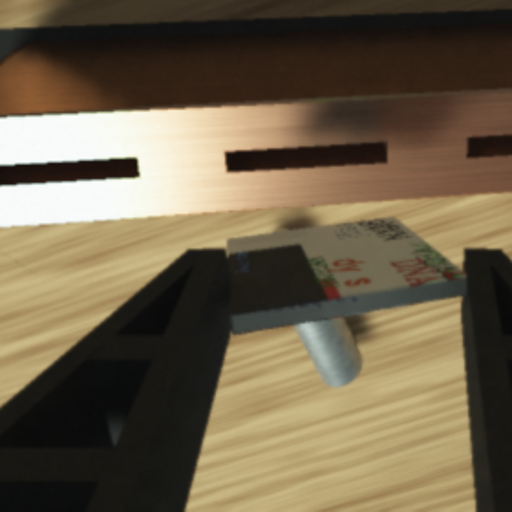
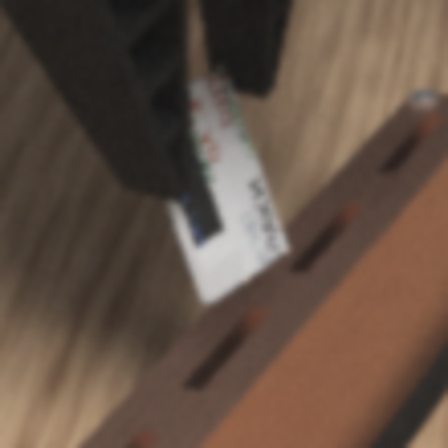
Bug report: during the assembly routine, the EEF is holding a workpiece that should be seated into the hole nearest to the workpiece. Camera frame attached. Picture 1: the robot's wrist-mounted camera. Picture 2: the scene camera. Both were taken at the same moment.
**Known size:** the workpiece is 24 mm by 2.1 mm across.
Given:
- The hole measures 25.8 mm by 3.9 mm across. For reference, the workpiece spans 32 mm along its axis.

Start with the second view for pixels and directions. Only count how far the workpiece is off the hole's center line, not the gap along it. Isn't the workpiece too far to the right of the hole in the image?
Yes
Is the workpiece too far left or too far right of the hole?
right
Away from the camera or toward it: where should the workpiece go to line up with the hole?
Away from it
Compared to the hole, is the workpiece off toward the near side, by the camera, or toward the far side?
Toward the near side, 2 mm.
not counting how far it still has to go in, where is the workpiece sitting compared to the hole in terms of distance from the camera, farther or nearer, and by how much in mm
nearer, 2 mm
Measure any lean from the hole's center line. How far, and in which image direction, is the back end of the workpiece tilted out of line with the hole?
11.2° to the left
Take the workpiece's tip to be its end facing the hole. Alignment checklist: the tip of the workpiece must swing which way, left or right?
left
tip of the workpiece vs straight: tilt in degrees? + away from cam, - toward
-18.4°
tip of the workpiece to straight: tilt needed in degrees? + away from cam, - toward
+18.4°
